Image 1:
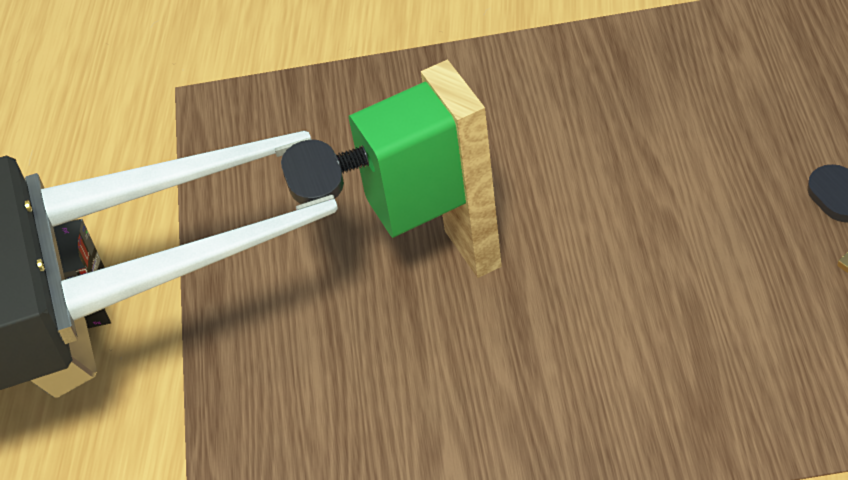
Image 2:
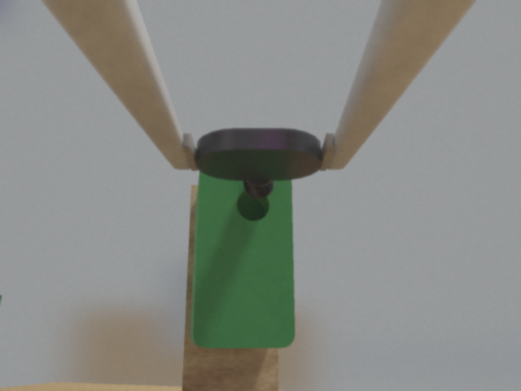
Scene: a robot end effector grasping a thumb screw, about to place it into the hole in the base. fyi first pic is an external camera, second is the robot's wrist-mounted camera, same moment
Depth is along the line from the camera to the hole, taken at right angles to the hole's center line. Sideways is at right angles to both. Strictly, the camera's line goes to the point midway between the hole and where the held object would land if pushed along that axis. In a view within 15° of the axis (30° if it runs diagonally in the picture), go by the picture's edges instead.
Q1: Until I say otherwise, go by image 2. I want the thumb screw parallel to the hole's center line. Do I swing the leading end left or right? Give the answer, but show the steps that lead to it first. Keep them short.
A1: Leading end at (258, 185)
30 mm back along its center line: (258, 148)
If it were straight, that would be at (276, 149)
The difference has a component of 16.2 px left
At about 3.78 px/mm, that's 16.2 / 3.78 = 4.3 mm
Its tail end leans asin(4.3 / 30) = 8° that way, so its leading end points right
So: left

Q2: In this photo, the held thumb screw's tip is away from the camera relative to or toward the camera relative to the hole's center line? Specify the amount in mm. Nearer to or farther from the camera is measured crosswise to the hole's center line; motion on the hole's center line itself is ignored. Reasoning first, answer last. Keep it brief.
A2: Image 2: leading end at (258, 185), hole at (253, 204)
Image 1: leading end at (365, 155), hole at (369, 161)
Let g be the gap along the axis, d the offset away from image 2's camera, and s the offset to the right in image 2
s ≈ -1.3 mm
In image 2 it looks 6.5 mm out along the axis: 0.31 g + 0.95 d + 0.01 s = 6.5
In image 1 it looks 0.3 mm out along the axis: 0.98 g - 0.19 d - 0.05 s = 0.3
Solving: g = 1.5 mm, d = 6.4 mm
So: away, 6.4 mm
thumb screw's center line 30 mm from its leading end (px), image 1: (300, 175)
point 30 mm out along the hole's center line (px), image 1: (308, 188)
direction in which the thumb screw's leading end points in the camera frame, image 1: [0.94, -0.31, 0.12]
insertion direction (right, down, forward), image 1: [0.88, -0.42, 0.21]
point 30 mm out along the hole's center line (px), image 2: (269, 174)
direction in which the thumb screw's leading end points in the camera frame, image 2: [0.00, 0.31, 0.95]
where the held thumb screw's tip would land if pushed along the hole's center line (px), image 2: (258, 186)
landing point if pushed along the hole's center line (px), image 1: (368, 154)

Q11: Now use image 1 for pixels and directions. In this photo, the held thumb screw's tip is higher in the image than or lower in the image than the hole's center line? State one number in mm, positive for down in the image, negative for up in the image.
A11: -2.9

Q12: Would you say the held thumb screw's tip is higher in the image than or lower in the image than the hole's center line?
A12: higher
